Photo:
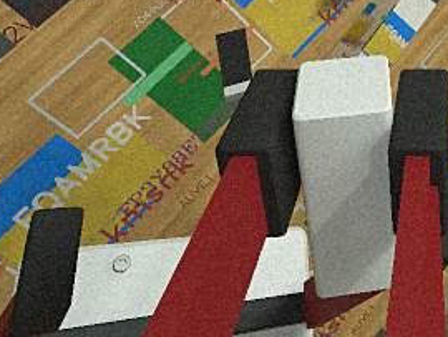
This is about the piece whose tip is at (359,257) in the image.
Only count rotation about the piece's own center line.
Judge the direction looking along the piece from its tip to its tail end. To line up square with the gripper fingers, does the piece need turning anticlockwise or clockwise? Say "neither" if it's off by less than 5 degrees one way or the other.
anticlockwise
